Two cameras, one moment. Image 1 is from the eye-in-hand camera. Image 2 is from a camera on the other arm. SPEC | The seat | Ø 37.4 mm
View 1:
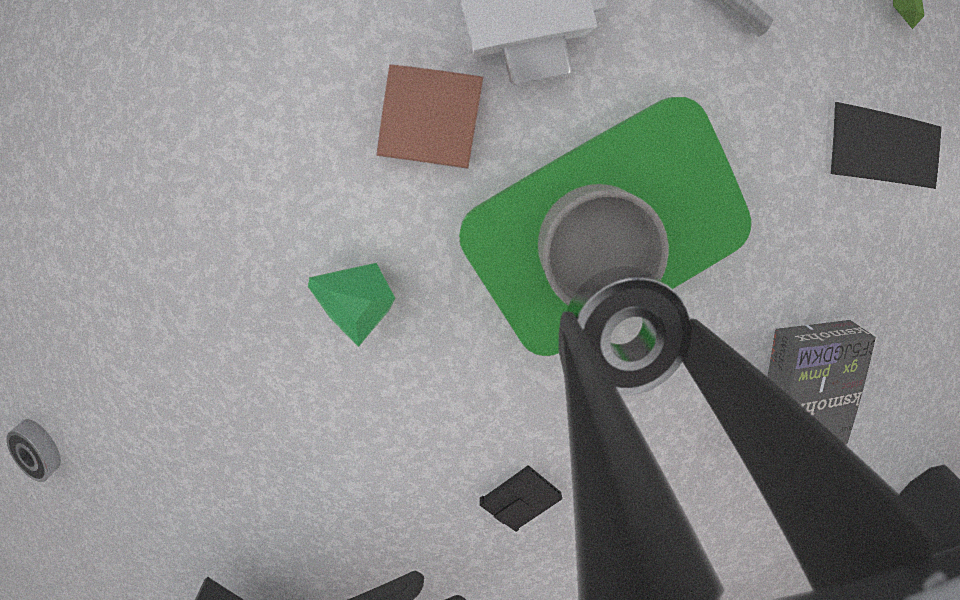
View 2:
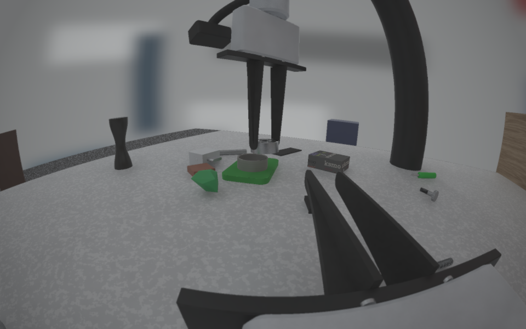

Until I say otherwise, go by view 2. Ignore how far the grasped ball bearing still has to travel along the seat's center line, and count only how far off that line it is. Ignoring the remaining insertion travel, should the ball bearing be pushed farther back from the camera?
Yes.
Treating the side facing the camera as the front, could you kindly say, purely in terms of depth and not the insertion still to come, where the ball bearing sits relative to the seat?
In front of it
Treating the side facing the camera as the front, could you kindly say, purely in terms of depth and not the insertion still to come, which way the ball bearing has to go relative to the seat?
Toward the back
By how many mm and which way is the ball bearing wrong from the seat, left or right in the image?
15.8 mm right
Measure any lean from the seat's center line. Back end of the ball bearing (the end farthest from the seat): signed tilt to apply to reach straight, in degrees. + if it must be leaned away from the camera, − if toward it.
-2°
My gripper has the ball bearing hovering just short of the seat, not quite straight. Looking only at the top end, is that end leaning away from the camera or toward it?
Away from the camera.
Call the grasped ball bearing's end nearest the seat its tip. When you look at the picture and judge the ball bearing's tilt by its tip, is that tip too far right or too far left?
The tip is too far right.
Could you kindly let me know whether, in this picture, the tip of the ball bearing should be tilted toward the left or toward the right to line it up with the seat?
The tip should be tilted toward the left.
